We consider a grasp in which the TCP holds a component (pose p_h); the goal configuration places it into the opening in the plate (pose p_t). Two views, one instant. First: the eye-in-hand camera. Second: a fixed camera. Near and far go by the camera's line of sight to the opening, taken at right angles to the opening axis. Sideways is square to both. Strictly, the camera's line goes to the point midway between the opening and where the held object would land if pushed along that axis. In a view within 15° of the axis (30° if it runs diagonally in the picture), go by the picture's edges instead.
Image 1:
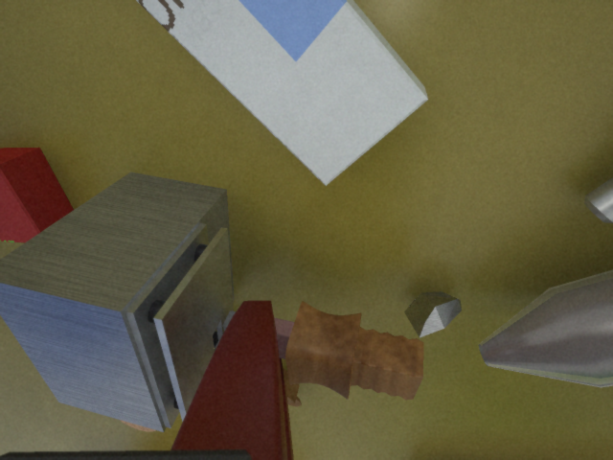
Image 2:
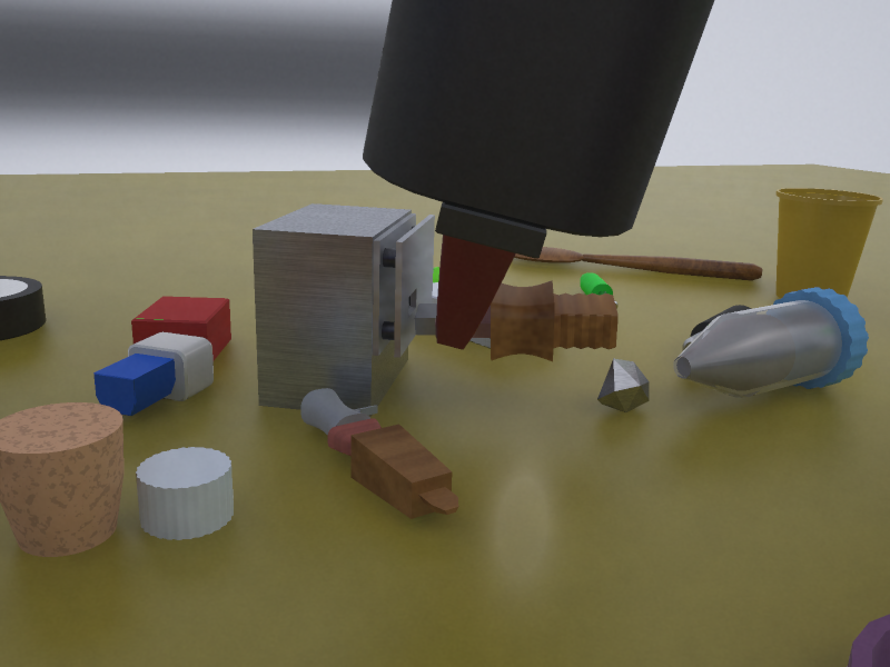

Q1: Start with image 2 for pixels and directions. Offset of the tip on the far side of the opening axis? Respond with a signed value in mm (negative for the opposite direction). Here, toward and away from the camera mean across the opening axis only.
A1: +1.4
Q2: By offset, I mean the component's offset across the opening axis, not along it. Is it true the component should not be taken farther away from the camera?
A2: Yes
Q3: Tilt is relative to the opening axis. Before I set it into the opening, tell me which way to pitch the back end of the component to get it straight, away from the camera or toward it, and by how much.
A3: Toward the camera by 3°
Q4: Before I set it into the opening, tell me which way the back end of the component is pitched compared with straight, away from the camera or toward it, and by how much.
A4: Away from the camera by 3°
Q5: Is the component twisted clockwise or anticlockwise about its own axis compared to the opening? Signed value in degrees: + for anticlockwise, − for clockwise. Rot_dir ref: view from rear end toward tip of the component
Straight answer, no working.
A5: +9
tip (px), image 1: [229, 327]
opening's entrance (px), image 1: [218, 339]
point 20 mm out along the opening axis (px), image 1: [285, 355]
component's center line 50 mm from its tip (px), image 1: [400, 367]
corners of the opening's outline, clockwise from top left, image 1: [221, 319], [223, 342], [215, 358], [212, 335]
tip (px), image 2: [417, 318]
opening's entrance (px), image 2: [412, 302]
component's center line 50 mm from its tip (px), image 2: [597, 320]
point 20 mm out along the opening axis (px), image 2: [483, 307]
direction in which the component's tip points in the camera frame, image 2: [-1.00, -0.01, 0.09]
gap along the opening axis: 1.4 mm
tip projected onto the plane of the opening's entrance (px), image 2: [412, 318]
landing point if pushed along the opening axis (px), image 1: [224, 326]
